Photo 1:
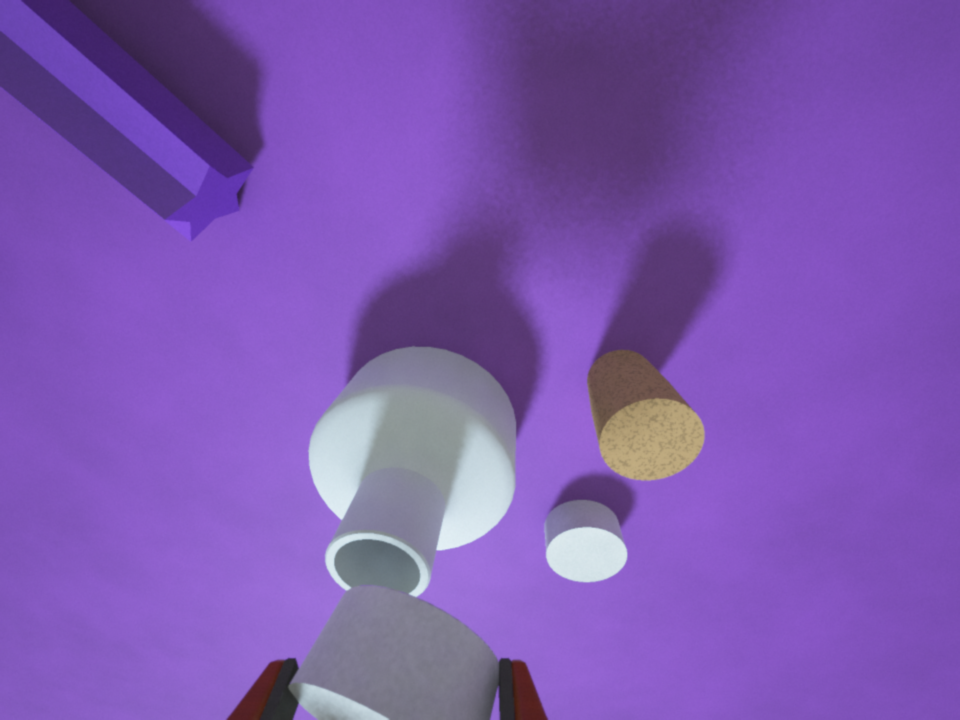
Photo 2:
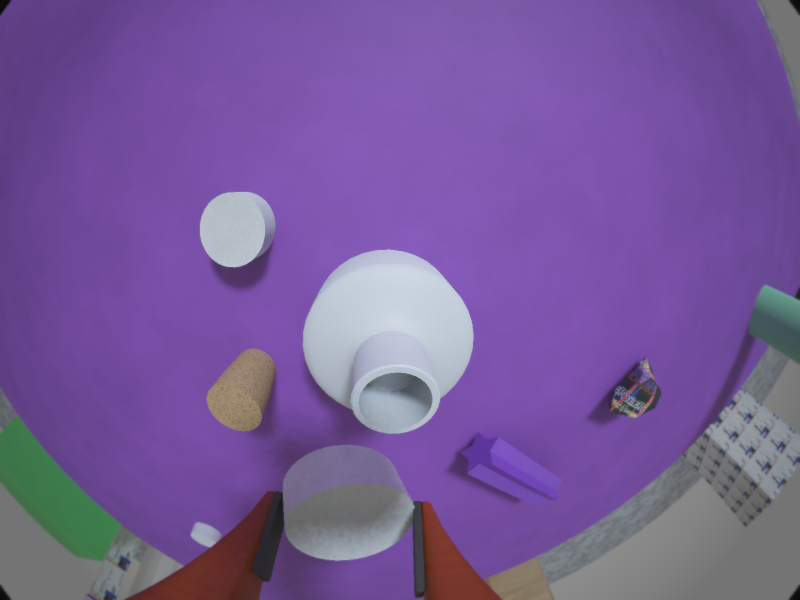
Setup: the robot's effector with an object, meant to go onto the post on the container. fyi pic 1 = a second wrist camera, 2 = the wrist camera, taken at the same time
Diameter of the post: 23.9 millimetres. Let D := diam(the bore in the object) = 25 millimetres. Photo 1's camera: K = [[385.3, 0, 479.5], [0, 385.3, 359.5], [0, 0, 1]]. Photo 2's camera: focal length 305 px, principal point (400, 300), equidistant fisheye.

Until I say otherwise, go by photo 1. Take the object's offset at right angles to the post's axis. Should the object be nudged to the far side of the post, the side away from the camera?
Yes
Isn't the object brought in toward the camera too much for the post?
Yes
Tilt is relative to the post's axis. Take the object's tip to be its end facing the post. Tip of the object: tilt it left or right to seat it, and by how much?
Left by 11°
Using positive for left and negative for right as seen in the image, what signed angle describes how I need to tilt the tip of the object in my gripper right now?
11°
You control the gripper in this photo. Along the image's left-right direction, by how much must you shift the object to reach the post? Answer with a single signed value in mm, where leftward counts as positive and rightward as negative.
+10.9 mm
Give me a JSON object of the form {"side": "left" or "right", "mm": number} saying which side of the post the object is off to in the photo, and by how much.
{"side": "right", "mm": 10.9}
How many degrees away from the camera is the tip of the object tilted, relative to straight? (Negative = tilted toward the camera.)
-11°
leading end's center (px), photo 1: (418, 636)
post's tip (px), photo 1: (377, 570)
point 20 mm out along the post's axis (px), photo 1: (339, 675)
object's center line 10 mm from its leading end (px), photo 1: (387, 713)
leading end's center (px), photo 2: (341, 488)
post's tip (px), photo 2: (395, 403)
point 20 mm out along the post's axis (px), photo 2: (403, 460)
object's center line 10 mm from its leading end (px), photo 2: (349, 518)
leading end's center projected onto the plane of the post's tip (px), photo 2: (344, 435)
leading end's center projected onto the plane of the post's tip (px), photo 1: (439, 538)
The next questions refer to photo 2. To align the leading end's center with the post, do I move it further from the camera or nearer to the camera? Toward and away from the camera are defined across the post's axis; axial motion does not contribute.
nearer
